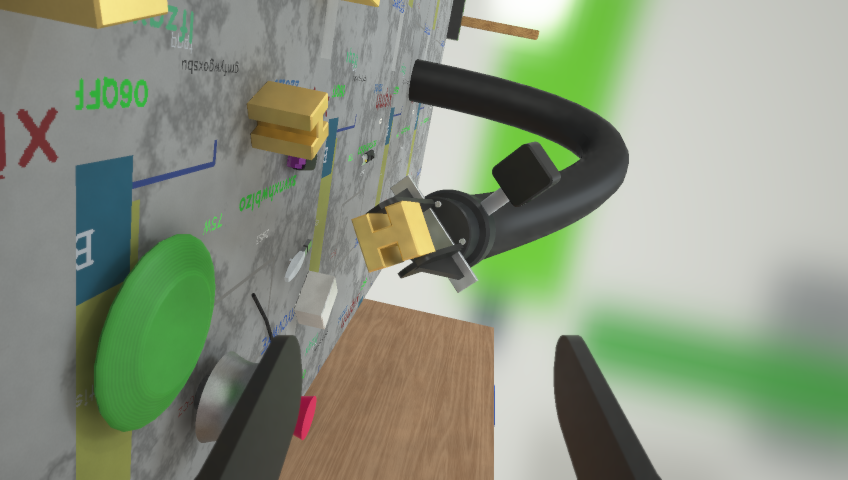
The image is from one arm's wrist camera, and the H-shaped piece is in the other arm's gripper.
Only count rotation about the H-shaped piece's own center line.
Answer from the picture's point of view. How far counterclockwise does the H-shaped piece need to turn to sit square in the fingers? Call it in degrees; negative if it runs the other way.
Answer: 15
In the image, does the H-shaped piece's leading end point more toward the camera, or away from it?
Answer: Toward
